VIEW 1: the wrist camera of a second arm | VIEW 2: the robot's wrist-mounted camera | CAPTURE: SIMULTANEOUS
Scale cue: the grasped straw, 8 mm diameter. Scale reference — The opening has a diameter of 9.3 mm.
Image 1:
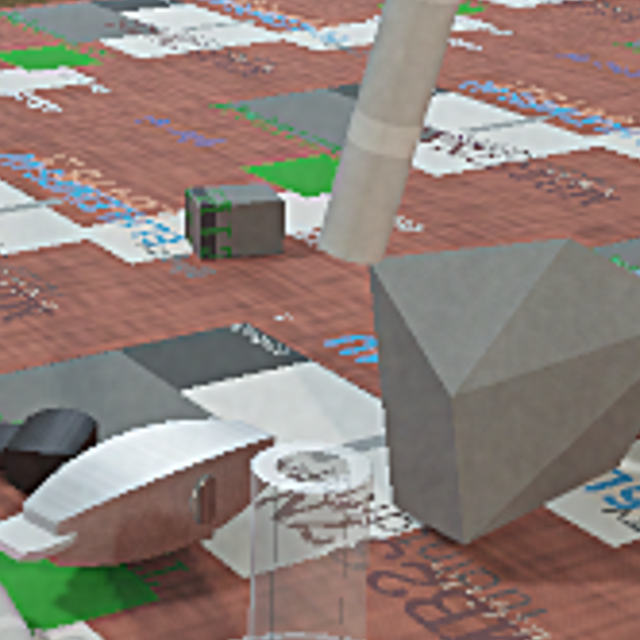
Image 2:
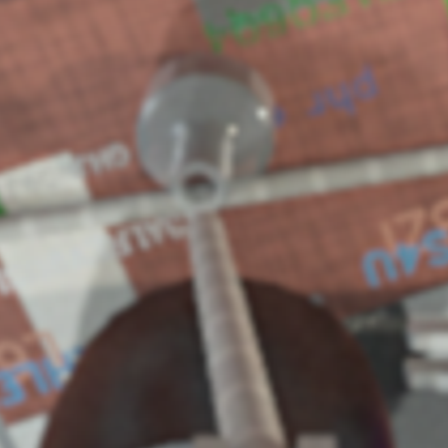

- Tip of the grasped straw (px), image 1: (350, 249)
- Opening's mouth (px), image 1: (312, 466)
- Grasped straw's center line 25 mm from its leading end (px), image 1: (410, 44)
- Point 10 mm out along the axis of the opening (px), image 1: (314, 393)
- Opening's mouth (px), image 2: (198, 188)
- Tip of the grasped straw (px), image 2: (204, 226)
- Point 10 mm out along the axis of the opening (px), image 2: (196, 204)
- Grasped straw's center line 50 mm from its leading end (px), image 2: (216, 282)
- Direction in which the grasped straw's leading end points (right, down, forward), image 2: [-0.25, -0.18, 0.95]
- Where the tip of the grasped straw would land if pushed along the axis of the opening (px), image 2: (209, 178)
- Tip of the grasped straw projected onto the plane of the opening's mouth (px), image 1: (340, 474)
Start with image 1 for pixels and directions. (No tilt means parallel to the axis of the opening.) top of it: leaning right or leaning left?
right
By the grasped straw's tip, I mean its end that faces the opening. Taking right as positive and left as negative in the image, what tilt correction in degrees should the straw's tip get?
13°
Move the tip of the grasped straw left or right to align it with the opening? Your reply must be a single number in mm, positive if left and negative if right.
3.6
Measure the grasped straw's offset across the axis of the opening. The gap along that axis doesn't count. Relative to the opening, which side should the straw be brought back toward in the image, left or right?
Left
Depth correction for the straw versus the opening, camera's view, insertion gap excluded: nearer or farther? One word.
farther
